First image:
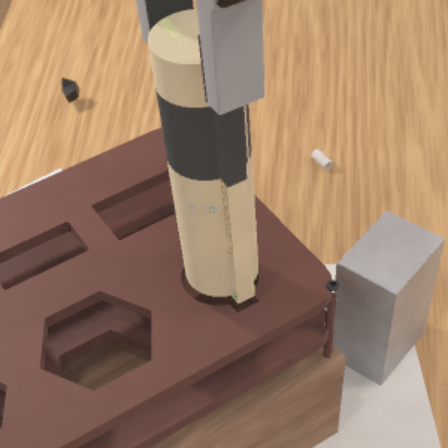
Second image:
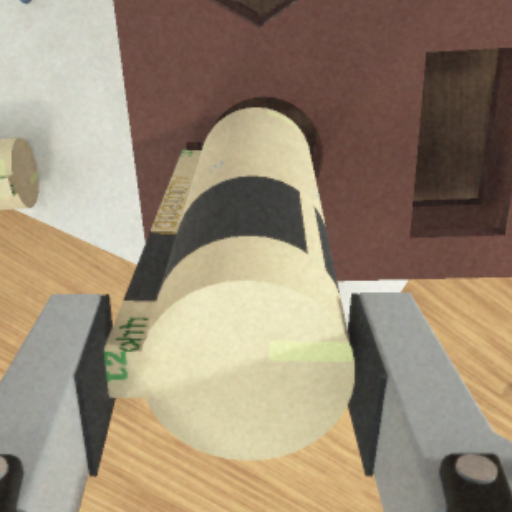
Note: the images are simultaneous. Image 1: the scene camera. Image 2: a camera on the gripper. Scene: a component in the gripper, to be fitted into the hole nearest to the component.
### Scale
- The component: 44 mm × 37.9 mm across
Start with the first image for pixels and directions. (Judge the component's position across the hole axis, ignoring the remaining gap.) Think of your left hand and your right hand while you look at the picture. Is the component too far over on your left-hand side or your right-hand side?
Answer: It's too far over on the right-hand side.

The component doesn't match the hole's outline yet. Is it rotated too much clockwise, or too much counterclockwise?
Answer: It's rotated too much clockwise.

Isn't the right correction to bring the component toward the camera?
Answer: No

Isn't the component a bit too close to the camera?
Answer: Yes

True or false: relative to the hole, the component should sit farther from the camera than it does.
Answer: True
